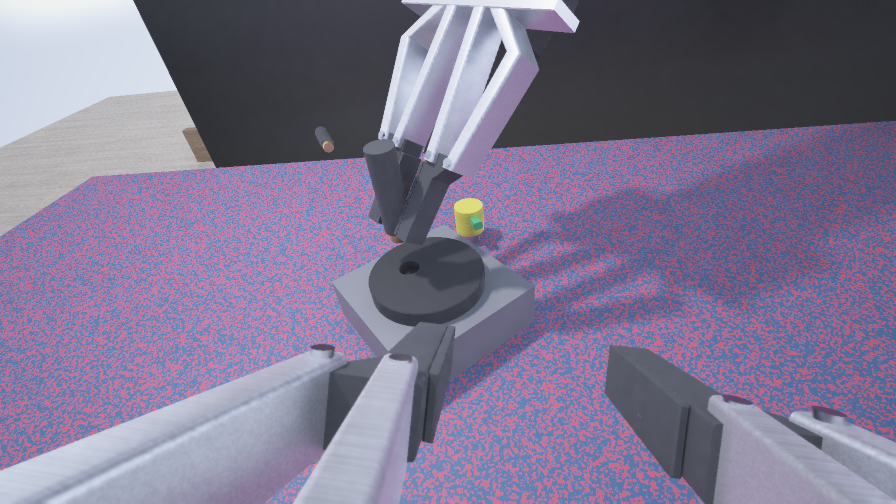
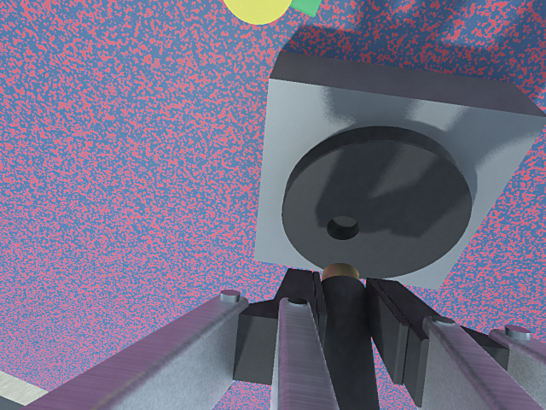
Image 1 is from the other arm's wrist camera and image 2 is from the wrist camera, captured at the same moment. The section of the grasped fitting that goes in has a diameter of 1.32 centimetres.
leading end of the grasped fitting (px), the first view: (400,236)
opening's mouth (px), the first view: (409,267)
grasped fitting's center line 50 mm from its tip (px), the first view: (382,163)
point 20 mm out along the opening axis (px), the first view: (403,242)
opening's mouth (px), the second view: (342,228)
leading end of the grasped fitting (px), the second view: (339,273)
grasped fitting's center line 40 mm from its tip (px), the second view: (346,389)
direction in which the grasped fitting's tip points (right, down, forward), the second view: [0.10, -0.66, 0.75]
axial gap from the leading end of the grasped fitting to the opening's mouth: 24.1 mm
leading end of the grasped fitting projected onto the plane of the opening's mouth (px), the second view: (339,228)
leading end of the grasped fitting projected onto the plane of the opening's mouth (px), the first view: (407,267)
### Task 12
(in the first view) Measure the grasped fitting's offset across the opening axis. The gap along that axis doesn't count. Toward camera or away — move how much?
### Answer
1.1 mm toward the camera.
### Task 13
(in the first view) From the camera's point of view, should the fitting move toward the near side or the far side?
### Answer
Toward the near side.
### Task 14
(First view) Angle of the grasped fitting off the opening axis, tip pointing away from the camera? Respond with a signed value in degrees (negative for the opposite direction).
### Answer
3
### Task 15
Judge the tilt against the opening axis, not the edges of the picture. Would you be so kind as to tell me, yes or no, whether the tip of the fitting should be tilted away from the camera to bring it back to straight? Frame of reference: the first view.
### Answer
No
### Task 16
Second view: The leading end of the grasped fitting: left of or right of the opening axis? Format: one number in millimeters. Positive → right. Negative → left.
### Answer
-1.5
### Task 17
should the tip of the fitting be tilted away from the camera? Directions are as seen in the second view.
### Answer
yes
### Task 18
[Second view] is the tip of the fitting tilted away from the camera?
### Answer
no
